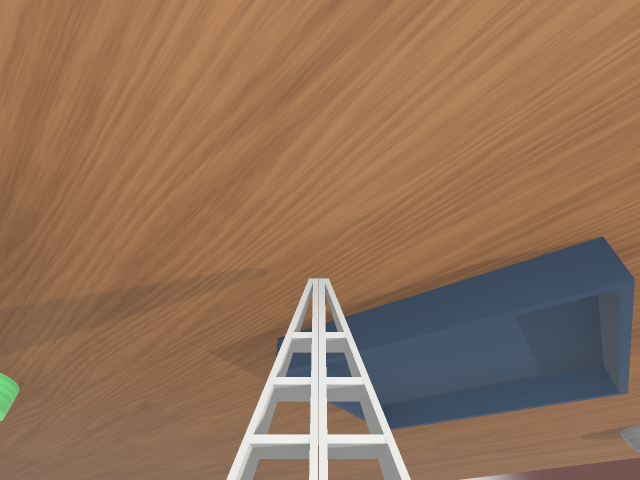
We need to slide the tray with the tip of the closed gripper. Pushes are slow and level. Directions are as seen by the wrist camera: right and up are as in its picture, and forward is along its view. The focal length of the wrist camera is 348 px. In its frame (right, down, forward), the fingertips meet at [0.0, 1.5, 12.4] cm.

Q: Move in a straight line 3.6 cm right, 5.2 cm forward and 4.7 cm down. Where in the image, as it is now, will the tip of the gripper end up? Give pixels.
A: [391, 362]

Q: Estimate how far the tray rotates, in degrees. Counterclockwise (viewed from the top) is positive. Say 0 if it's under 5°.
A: 12
